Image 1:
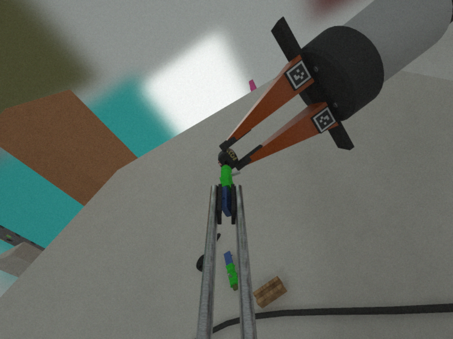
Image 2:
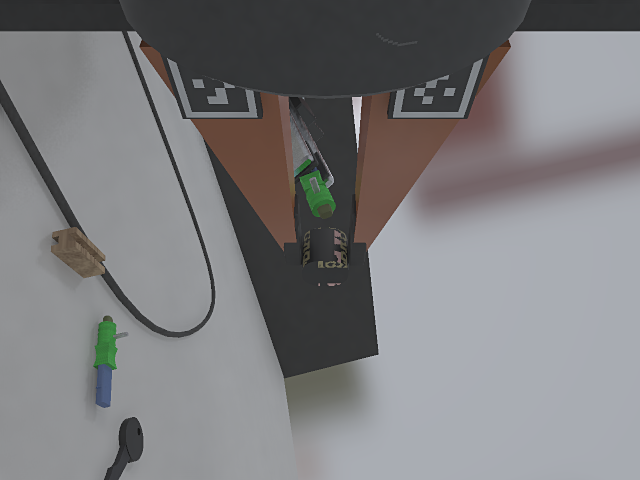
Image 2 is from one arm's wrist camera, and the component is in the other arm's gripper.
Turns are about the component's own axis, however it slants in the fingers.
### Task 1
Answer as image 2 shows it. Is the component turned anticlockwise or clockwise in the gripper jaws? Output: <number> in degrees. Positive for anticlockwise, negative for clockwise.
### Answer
-23
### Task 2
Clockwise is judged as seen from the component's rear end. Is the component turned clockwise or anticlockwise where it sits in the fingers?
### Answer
anticlockwise
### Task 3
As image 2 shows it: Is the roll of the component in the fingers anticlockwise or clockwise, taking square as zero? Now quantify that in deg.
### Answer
clockwise, 23 deg
